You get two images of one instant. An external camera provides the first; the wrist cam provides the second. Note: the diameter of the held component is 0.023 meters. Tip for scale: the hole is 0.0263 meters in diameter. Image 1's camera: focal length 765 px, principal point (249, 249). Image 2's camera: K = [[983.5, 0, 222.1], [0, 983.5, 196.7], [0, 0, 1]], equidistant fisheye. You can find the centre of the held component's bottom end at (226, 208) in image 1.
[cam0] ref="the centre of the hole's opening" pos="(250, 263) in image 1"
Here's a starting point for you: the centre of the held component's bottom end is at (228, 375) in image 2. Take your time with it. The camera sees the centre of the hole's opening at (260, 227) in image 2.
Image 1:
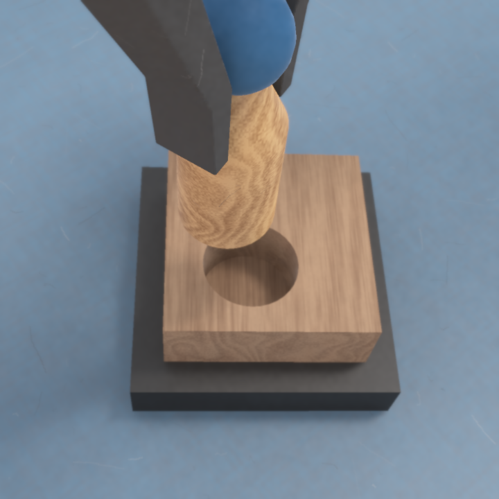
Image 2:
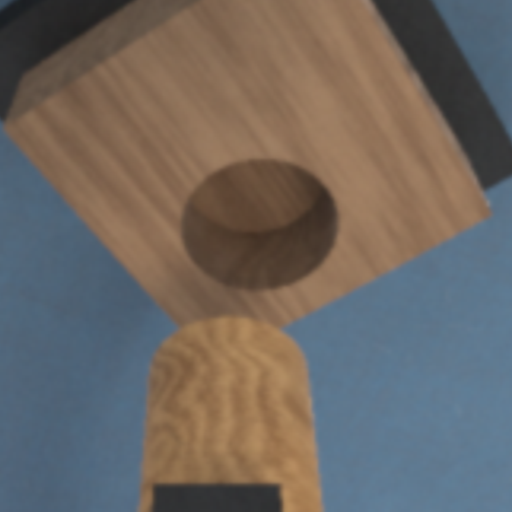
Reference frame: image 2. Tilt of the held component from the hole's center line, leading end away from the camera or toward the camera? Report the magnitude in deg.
Toward, 1 deg
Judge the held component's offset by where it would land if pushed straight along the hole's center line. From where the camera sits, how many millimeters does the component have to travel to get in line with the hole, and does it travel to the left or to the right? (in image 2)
6.3 mm, to the right
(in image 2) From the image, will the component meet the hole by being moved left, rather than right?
No
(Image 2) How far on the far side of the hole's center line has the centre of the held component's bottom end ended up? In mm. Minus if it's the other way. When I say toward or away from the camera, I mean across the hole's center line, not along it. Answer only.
5.8
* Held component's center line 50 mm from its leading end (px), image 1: (236, 54)
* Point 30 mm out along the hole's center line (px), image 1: (261, 200)
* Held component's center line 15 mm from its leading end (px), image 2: (229, 451)
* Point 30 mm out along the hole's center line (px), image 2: (270, 345)
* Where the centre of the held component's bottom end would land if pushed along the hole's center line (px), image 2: (224, 258)
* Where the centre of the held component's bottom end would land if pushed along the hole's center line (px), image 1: (220, 269)
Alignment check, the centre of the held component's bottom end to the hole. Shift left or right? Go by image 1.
Right
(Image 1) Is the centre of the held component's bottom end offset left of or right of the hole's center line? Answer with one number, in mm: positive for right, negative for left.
-8.0
